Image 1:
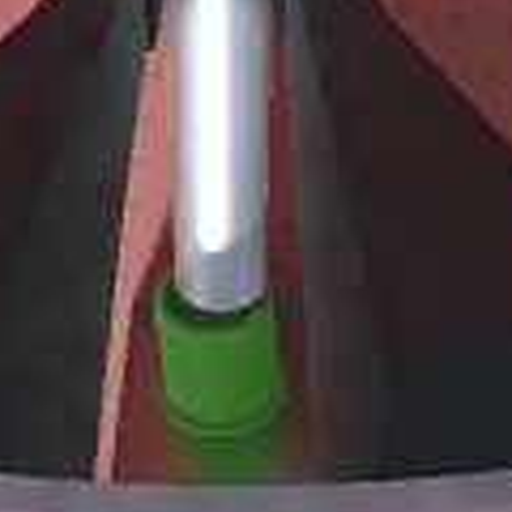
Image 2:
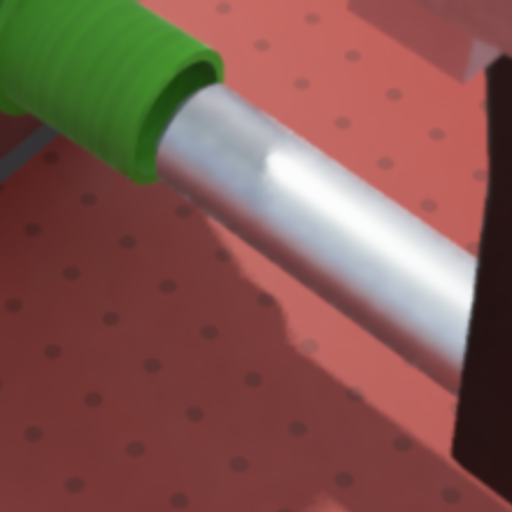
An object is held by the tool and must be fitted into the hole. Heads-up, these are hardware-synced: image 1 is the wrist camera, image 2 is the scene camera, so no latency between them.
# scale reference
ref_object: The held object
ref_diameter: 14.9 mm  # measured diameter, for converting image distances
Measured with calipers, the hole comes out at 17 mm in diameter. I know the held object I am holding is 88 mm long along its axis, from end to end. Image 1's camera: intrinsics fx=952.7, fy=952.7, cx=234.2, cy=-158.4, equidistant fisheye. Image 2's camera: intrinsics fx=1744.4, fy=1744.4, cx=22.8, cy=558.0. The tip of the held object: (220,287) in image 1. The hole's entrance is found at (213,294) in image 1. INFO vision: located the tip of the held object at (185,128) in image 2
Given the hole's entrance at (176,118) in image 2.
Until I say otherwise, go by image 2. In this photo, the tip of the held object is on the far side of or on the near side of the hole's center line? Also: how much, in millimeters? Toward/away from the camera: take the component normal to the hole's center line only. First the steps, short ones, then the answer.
Image 2: tip at (185,128), hole at (176,118)
Image 1: tip at (220,287), hole at (213,294)
Let g be the gap along the axis, d the offset away from image 2's camera, and s the offset downward in image 2
s ≈ 0.4 mm
In image 2 it looks 1.8 mm out along the axis: 0.9 g + 0.43 d = 1.8
In image 1 it looks 1.4 mm across the axis (right is positive): -0.54 d + 0.84 s = 1.4
Solving: g = 2.9 mm, d = -2.0 mm
Final answer: 2.0 mm to the near side

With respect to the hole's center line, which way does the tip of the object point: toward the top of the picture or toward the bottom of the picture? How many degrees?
2° up

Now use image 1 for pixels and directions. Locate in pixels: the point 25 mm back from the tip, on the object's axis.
(219,170)

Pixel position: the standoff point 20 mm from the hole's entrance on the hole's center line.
(205,205)

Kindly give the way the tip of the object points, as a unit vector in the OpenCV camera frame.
[0.00, 0.96, 0.28]

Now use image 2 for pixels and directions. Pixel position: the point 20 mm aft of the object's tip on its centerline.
(298,209)

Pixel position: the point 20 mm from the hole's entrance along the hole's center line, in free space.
(292,193)

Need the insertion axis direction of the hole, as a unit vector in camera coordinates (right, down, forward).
[-0.73, -0.58, 0.36]

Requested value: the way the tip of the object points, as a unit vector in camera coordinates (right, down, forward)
[-0.69, -0.61, 0.38]

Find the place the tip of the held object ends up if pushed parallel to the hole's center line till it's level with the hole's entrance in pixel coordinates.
(169,117)

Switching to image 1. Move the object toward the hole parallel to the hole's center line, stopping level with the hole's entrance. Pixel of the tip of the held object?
(221,299)

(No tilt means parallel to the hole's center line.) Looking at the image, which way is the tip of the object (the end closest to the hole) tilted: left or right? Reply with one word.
left
